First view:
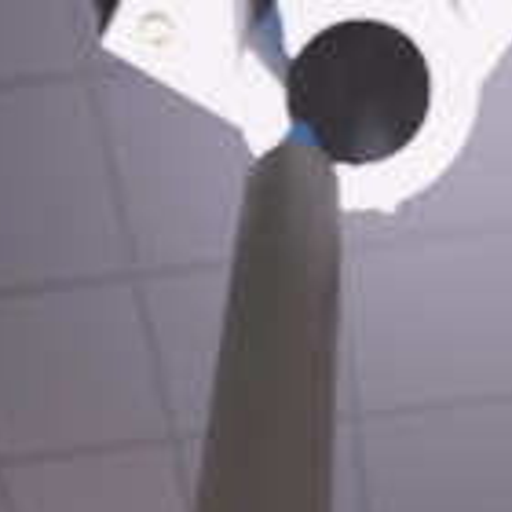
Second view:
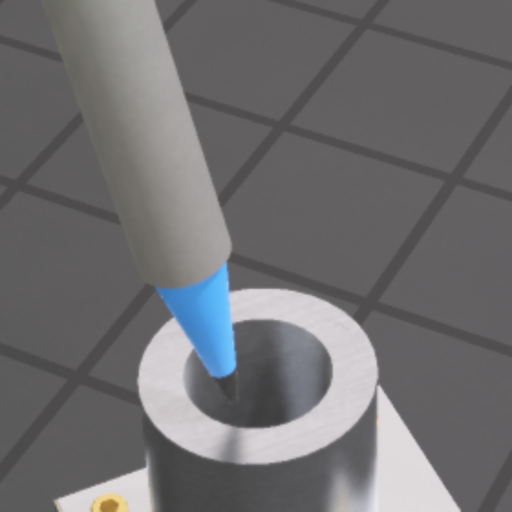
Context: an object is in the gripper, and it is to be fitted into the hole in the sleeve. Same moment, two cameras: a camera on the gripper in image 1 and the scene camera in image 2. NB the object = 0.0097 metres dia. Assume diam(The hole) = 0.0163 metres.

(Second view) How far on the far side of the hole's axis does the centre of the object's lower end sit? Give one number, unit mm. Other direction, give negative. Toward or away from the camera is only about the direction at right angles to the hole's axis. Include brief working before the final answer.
The second view: leading end at (234, 402), hole at (258, 372)
The first view: leading end at (300, 119), hole at (358, 94)
Let g be the gap along the axis, d the offset away from the second view's camera, and s the offset to the right in the second view
s ≈ -2.7 mm
In the second view it looks -2.9 mm out along the axis: 0.69 g + 0.72 d + 0.01 s = -2.9
In the first view it looks -6.7 mm across the axis (right is positive): 0.9 d + 0.44 s = -6.7
Solving: g = 2.2 mm, d = -6.1 mm
So: -6.1
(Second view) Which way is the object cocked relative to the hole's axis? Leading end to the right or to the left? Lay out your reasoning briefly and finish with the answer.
Leading end at (234, 402)
50 mm back along its center line: (107, 26)
If it were straight, that would be at (210, 22)
The difference has a component of 104.0 px to the left
At about 10.94 px/mm, that's 104.0 / 10.94 = 9.5 mm
Its tail end leans asin(9.5 / 50) = 11° that way, so its leading end points to the right
So: Right
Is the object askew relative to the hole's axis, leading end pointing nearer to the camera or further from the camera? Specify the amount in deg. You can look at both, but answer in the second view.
2° nearer
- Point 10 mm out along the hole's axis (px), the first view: (367, 143)
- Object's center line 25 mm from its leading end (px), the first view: (292, 207)
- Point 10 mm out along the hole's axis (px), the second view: (254, 305)
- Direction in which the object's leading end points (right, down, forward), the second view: [0.19, 0.81, 0.56]
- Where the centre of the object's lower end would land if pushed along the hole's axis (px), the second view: (234, 415)
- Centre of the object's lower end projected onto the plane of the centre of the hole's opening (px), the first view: (298, 110)
